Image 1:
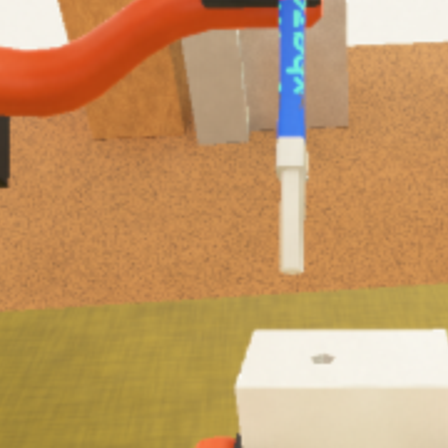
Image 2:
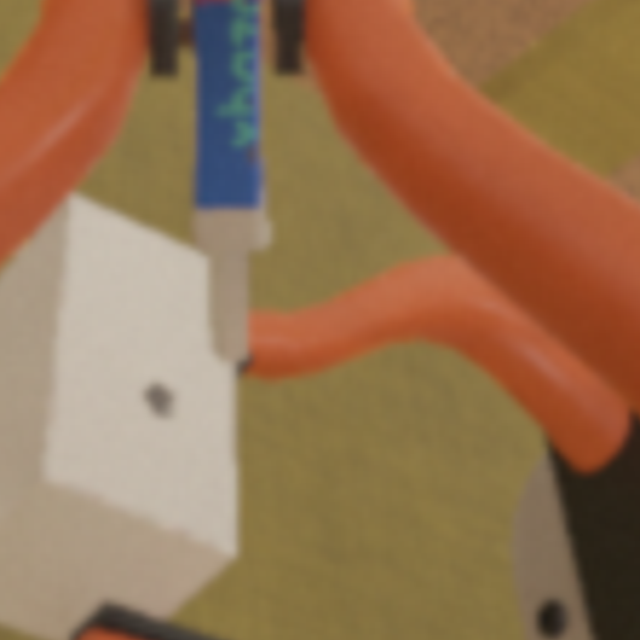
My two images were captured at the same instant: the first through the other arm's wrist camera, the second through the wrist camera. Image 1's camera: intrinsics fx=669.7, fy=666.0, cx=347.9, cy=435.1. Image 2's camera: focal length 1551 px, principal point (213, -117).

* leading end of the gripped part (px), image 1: (291, 271)
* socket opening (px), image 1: (322, 359)
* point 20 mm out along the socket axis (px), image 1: (317, 228)
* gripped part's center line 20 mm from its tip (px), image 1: (292, 135)
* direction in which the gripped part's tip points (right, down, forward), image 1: [0.00, 1.00, -0.03]
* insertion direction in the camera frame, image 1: [0.02, 0.84, 0.54]
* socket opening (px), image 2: (161, 400)
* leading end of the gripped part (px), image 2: (230, 349)
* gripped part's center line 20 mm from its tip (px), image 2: (228, 177)
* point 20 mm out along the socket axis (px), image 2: (287, 274)
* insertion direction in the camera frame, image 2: [-0.56, 0.69, 0.47]
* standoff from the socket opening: 13.4 mm
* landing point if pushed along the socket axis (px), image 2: (146, 432)
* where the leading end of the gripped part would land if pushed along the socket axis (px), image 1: (297, 355)
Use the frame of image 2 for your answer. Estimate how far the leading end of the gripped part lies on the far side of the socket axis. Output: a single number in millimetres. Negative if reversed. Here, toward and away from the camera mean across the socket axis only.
-4.2
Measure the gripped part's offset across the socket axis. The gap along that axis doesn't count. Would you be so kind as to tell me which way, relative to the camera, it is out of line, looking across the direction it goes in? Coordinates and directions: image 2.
Toward the camera
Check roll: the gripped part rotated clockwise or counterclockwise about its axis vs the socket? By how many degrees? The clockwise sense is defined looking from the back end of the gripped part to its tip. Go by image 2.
Unclear from this view: somewhere between 9 degrees clockwise and 26 degrees counterclockwise. A closer look or another angle would help.
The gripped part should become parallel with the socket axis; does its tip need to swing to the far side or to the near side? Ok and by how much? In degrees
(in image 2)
near side, 21 degrees
